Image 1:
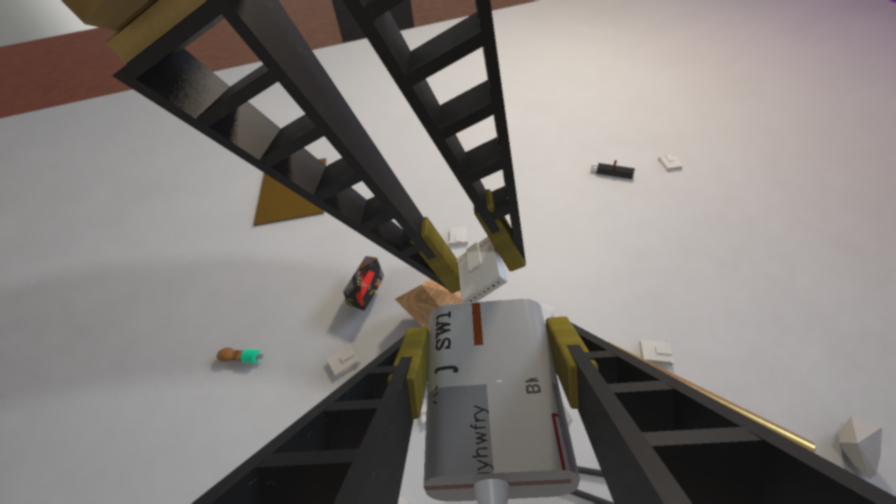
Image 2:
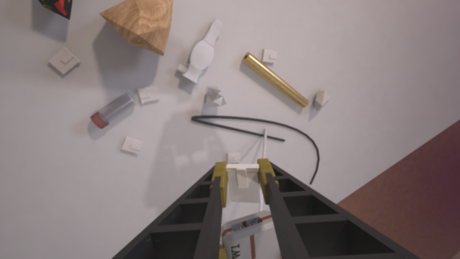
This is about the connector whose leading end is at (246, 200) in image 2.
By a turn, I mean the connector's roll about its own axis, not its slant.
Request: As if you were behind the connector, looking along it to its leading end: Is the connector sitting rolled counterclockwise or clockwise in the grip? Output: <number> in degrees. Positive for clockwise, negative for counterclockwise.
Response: +15
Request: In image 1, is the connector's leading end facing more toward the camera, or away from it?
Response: Toward
